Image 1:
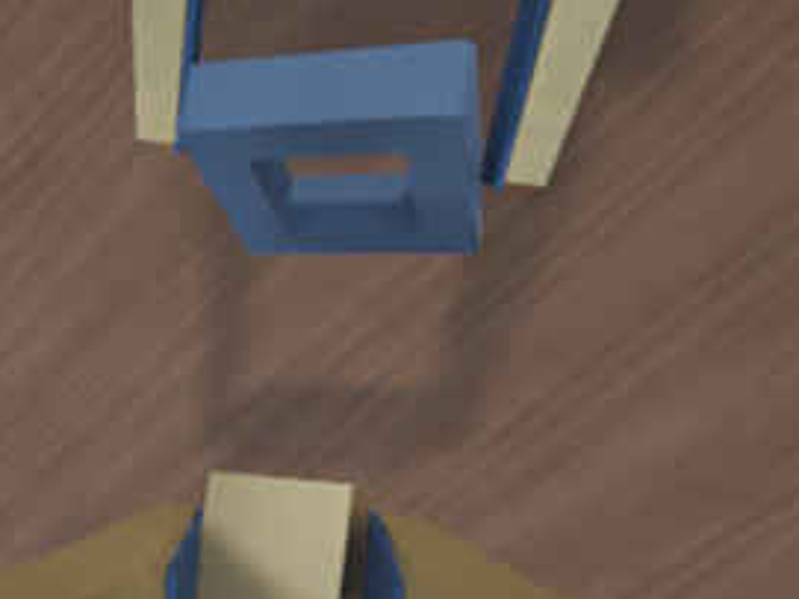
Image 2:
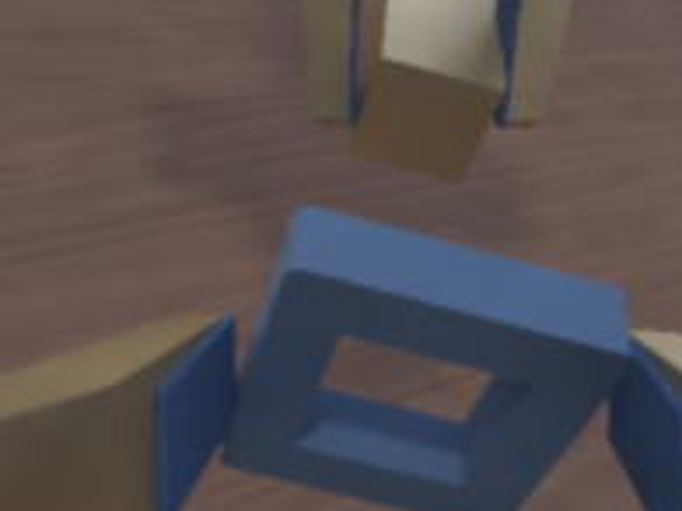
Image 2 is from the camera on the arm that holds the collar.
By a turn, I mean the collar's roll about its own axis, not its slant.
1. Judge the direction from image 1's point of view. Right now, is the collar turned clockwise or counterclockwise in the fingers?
counterclockwise
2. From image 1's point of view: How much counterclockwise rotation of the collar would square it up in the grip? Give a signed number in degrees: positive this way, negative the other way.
-18
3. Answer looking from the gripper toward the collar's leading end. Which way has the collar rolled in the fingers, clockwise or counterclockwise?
clockwise
